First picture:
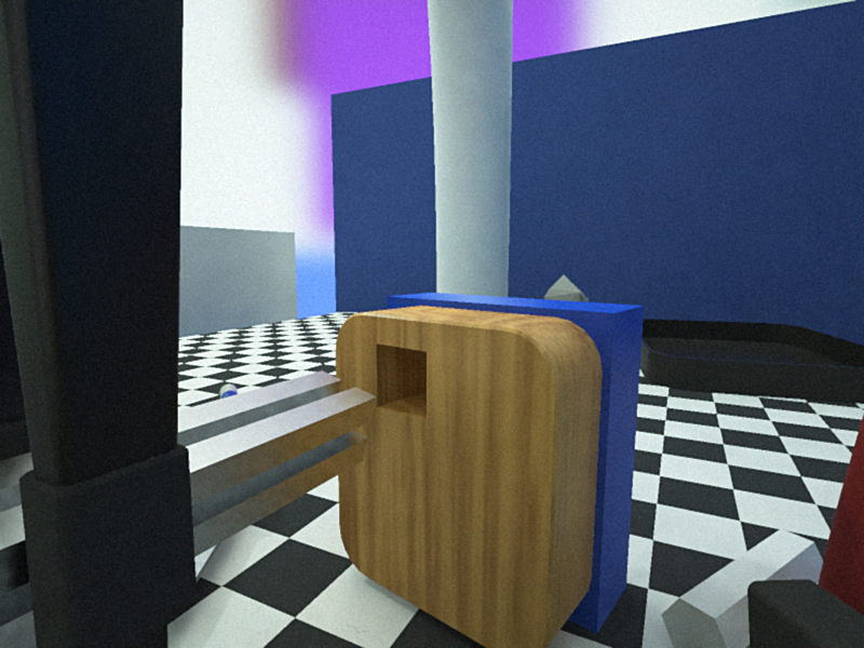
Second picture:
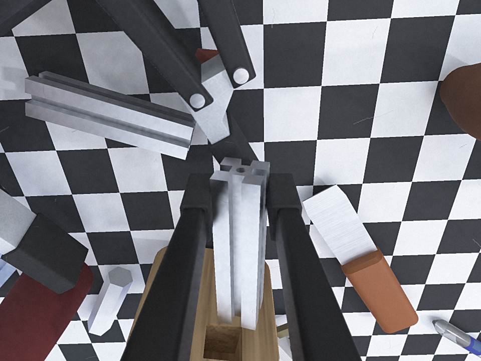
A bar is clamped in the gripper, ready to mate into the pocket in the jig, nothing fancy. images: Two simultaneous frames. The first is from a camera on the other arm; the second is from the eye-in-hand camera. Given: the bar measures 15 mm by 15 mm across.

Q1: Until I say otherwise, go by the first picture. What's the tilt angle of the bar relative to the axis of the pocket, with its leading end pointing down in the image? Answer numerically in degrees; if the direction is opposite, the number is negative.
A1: -3
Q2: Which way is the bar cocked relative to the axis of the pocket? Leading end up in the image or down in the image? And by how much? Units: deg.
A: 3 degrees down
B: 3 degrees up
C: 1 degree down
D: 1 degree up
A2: B
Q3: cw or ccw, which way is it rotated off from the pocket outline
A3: cw
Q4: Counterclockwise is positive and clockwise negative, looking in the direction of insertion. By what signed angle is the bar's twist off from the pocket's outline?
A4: -15°
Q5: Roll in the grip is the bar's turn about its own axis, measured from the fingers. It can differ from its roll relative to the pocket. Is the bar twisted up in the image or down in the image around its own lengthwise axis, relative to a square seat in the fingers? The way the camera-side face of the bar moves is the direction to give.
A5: down
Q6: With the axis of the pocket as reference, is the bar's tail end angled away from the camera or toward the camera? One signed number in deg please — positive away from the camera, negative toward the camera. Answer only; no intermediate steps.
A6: -9
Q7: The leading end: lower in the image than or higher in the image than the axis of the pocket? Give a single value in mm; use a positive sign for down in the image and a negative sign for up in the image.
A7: 3.5
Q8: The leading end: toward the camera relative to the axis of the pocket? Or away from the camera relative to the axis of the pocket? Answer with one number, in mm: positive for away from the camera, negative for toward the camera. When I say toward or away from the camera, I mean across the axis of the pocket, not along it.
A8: 6.9
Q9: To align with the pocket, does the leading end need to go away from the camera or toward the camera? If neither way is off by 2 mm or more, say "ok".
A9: toward
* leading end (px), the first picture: (342, 415)
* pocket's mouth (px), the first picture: (400, 380)
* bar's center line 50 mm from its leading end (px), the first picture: (87, 521)
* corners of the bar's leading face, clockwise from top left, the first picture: (322, 370), (376, 397), (362, 461), (310, 431)
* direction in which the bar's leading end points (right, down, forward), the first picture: [0.49, -0.11, 0.87]
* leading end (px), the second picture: (241, 309)
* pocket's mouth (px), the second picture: (223, 341)
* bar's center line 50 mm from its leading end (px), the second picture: (241, 209)
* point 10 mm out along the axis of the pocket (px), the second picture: (227, 326)
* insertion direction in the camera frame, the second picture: [-0.17, 0.86, 0.49]
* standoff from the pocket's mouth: 13.1 mm
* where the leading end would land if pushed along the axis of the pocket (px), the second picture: (236, 329)
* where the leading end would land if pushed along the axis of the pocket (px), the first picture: (385, 401)
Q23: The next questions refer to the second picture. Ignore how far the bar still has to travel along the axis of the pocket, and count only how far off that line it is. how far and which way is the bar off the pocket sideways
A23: 3.8 mm right
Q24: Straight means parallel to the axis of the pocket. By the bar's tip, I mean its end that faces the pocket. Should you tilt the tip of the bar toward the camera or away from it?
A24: toward
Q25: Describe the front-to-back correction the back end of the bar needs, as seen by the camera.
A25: Leaning away from the camera
